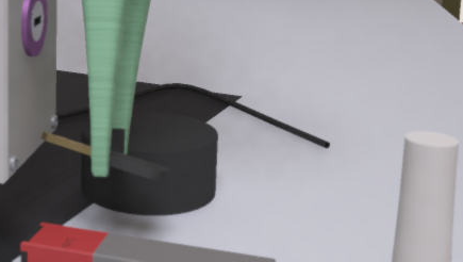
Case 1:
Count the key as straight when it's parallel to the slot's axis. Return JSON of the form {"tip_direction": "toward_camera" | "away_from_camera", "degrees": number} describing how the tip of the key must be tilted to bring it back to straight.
{"tip_direction": "toward_camera", "degrees": 3}
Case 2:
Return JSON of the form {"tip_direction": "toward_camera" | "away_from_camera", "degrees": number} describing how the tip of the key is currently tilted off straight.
{"tip_direction": "away_from_camera", "degrees": 3}
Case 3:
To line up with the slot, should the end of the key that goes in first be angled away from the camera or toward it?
toward
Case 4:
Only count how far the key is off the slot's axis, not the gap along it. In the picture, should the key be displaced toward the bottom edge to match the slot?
No
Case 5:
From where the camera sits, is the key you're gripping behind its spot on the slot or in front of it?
Behind
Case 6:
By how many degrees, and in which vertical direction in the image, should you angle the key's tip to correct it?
12° down
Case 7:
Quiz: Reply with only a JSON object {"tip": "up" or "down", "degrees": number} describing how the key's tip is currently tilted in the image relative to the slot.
{"tip": "up", "degrees": 12}
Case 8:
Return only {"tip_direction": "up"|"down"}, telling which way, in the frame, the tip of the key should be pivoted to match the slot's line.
{"tip_direction": "down"}
